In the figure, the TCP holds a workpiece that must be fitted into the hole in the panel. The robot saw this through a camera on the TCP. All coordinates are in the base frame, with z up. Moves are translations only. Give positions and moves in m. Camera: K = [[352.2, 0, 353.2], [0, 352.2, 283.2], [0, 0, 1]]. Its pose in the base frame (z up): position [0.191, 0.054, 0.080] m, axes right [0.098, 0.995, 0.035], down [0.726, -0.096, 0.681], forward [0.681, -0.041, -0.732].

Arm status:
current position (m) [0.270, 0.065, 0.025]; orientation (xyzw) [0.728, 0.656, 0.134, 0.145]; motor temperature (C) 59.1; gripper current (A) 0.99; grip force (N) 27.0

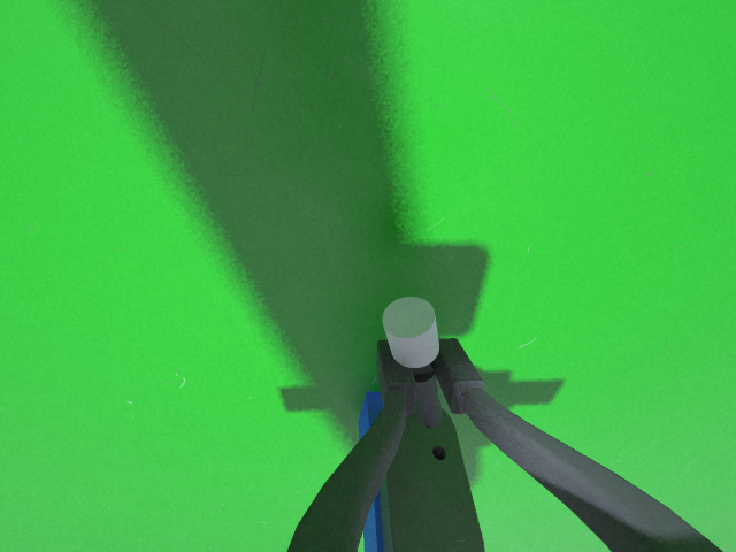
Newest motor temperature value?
59.1 C
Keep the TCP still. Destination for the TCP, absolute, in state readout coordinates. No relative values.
[0.270, 0.065, 0.025]
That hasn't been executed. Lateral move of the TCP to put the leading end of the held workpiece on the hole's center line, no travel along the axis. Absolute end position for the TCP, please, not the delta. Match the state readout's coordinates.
[0.272, 0.072, 0.027]
